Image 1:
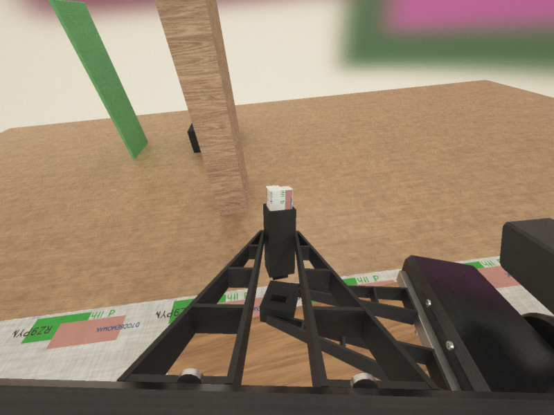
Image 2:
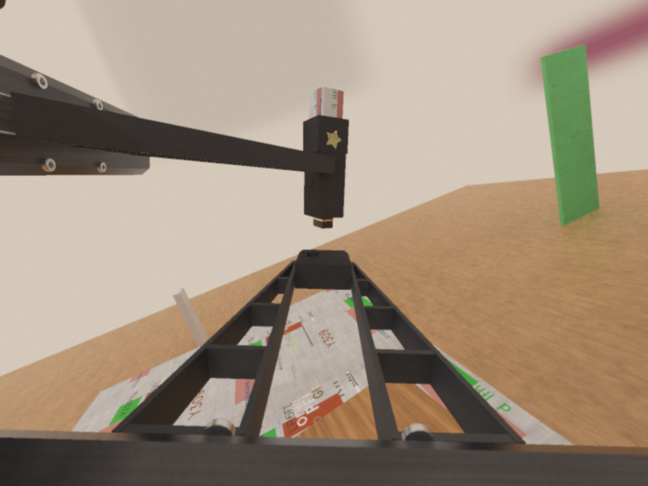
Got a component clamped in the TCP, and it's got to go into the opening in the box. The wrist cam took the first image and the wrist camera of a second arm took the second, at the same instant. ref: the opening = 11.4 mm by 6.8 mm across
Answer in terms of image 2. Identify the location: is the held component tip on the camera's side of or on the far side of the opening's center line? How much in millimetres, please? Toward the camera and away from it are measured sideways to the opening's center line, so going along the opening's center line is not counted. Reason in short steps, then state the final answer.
Image 2: tip at (322, 226), opening at (313, 253)
Image 1: tip at (279, 276), opening at (278, 297)
Let g be the gap along the axis, d the offset away from image 2's camera, and s the offset to the right in image 2
s ≈ 4.9 mm
In image 2 it looks 14.5 mm out along the axis: 0.96 g + 0.26 d = 14.5
In image 1 it looks 0.8 mm across the axis (right is positive): -0.98 d + 0.21 s = 0.8
Solving: g = 15.0 mm, d = 0.2 mm
So: far side, 0.2 mm

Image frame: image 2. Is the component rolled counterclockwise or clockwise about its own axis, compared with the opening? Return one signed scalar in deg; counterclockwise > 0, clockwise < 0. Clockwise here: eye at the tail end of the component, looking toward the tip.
28

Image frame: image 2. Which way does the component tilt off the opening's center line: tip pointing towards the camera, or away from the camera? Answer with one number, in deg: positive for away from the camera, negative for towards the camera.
0

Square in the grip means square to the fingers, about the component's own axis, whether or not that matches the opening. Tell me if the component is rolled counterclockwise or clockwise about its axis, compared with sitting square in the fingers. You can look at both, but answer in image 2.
counterclockwise

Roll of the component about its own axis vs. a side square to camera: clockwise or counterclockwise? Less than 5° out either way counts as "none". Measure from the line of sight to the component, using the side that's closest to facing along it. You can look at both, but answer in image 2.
counterclockwise
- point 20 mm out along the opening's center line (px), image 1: (278, 274)
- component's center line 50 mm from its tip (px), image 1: (279, 211)
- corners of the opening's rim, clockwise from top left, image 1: (272, 293), (287, 295), (285, 302), (269, 299)
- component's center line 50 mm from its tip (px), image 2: (325, 127)
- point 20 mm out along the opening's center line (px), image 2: (313, 217)
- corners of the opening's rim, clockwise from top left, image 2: (307, 250), (319, 251), (319, 256), (306, 256)
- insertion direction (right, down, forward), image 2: [-0.03, 0.97, 0.22]
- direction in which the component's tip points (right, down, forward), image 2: [-0.03, 0.97, 0.22]
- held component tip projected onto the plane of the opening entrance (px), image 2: (322, 253)
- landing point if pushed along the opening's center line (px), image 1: (279, 293)
